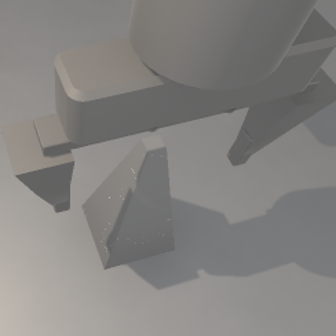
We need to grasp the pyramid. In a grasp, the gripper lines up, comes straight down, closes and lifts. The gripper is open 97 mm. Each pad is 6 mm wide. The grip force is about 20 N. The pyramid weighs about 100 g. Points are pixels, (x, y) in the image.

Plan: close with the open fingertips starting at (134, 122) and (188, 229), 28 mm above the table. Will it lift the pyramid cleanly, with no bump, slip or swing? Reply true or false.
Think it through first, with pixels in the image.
Way in: clear.
Between the pads: nothing. They close 6 mm to the side of it.
Answer: false
